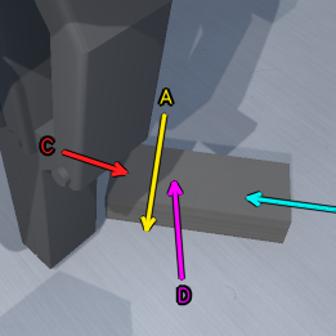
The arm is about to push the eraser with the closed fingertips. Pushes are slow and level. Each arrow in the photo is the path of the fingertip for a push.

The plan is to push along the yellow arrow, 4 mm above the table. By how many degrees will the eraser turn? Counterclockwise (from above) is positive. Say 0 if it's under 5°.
55

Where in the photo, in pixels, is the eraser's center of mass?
(197, 190)
